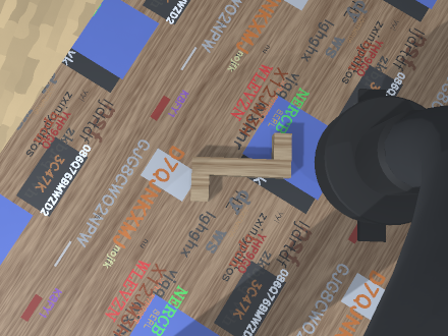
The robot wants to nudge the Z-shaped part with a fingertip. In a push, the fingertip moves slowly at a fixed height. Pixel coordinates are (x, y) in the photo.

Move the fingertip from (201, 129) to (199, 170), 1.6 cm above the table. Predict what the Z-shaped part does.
It slides, and turns counterclockwise by about 15° (seen from above).
